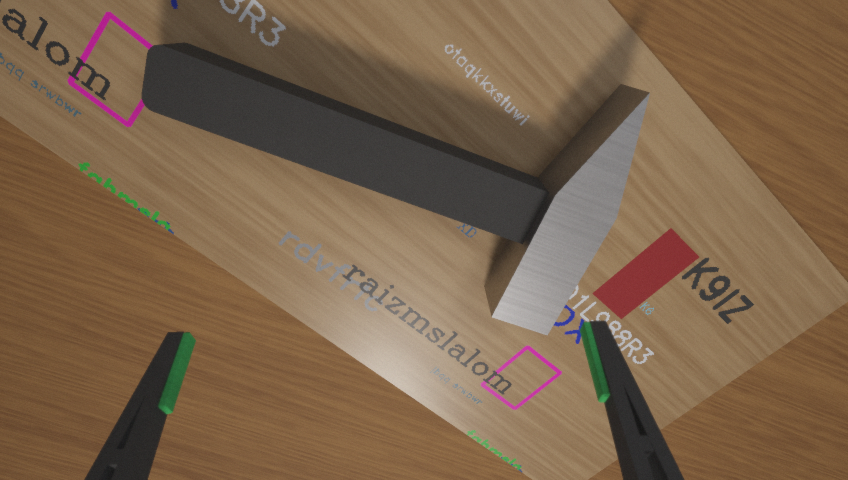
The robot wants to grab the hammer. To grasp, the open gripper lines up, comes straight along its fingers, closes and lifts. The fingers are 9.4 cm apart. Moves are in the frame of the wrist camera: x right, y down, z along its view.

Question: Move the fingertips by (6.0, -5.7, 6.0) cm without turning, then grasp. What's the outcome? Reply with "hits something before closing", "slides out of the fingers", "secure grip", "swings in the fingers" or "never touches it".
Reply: never touches it

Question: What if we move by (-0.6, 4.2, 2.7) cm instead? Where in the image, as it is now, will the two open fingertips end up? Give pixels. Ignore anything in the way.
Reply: (218, 458) and (531, 450)

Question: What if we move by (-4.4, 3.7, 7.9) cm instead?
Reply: (179, 388) and (408, 382)
